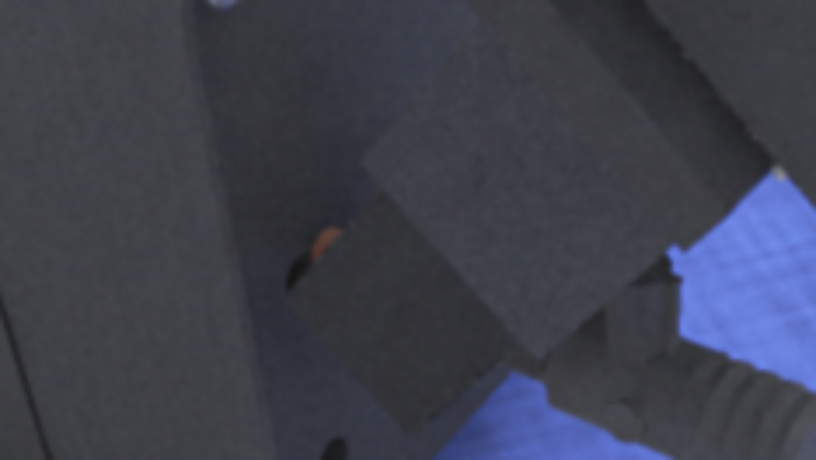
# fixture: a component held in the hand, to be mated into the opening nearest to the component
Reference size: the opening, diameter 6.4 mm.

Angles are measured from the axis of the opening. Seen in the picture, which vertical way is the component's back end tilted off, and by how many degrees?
Down, 3.9°

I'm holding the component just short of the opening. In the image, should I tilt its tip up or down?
Down

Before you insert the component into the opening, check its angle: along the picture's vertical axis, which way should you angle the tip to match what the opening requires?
Down

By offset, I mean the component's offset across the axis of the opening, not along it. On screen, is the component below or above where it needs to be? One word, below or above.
above

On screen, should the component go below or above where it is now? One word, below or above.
below

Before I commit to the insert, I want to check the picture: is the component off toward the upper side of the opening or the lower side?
It's off toward the upper side in the picture.
